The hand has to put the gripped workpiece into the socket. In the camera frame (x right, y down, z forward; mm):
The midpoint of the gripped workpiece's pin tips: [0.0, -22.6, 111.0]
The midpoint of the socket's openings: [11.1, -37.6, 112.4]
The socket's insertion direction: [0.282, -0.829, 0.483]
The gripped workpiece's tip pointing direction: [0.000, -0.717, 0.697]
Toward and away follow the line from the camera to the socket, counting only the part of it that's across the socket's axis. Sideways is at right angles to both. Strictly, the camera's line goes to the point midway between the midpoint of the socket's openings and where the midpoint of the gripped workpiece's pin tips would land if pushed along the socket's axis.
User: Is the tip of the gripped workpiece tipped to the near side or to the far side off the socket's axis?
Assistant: Far side
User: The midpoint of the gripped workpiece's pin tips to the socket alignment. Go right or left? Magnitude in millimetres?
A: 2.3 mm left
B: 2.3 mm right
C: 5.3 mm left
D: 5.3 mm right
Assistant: D
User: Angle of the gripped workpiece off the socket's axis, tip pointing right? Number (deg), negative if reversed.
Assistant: -12
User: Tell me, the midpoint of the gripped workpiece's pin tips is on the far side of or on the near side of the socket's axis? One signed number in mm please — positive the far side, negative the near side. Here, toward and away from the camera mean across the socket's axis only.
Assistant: 7.7
